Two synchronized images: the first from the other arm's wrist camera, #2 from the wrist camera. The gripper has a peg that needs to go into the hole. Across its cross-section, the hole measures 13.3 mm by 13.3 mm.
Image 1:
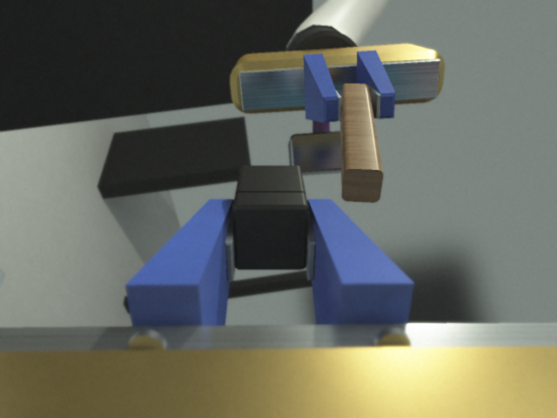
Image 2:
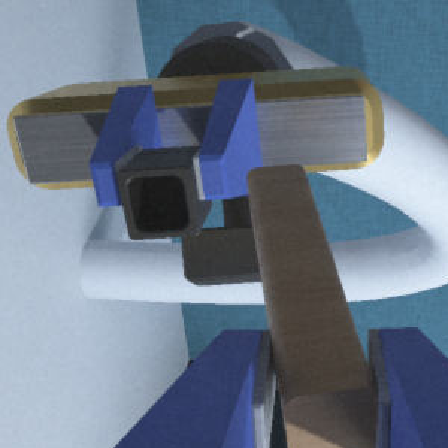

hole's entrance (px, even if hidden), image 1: [270, 193]
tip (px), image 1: [362, 186]
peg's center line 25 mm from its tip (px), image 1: [358, 150]
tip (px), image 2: [278, 193]
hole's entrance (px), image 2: [158, 204]
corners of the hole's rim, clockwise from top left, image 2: [125, 178], [181, 175], [189, 229], [136, 232]
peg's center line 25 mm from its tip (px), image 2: [290, 246]
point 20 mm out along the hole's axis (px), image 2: [141, 227]
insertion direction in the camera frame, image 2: [-0.05, -0.45, 0.89]
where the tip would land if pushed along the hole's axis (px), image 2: [281, 177]
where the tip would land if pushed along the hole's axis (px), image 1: [373, 207]
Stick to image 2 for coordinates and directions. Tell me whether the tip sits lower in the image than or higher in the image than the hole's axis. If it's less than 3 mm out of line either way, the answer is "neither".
higher
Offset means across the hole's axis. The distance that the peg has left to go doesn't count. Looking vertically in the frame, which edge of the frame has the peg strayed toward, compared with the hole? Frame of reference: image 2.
The top edge
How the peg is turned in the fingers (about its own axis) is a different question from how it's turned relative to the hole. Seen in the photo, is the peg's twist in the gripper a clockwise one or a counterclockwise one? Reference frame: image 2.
It's a counterclockwise twist.
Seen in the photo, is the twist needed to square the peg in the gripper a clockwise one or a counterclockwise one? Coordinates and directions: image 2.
It's a clockwise twist.
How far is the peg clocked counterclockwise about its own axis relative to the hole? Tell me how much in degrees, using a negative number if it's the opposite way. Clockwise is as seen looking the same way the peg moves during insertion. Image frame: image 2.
-1
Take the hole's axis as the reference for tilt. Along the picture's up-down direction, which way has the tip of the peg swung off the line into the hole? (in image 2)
Upward
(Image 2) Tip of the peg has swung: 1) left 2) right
1
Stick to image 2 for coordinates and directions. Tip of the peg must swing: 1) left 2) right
2
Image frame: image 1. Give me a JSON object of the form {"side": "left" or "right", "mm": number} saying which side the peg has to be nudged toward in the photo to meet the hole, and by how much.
{"side": "left", "mm": 28.0}
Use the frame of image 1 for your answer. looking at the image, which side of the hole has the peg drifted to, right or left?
right
